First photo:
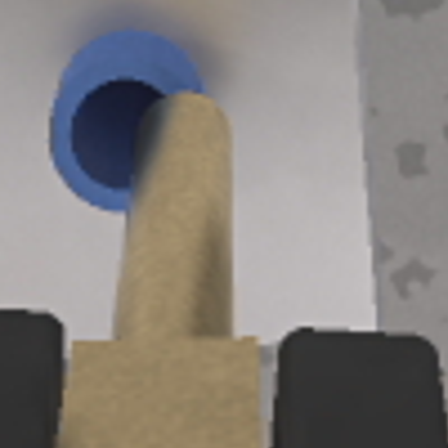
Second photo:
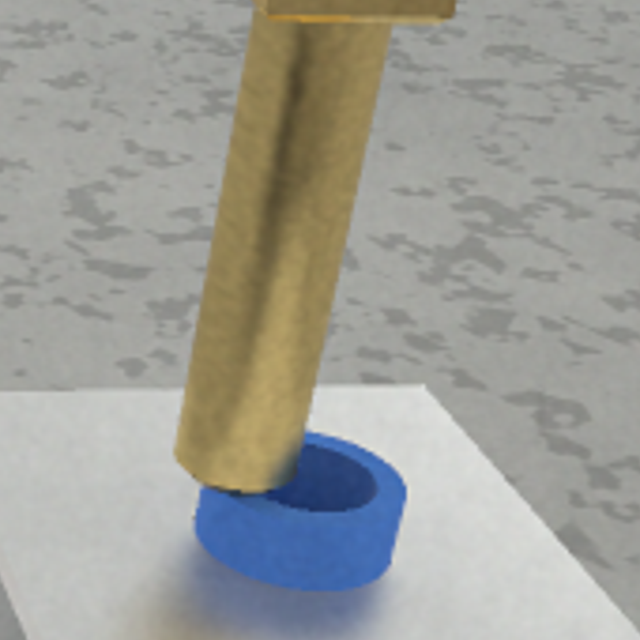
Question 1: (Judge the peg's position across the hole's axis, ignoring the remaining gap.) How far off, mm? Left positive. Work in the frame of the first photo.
-4.3 mm
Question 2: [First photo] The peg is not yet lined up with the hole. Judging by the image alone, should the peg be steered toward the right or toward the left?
Toward the left
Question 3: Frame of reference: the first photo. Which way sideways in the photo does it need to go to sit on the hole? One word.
left
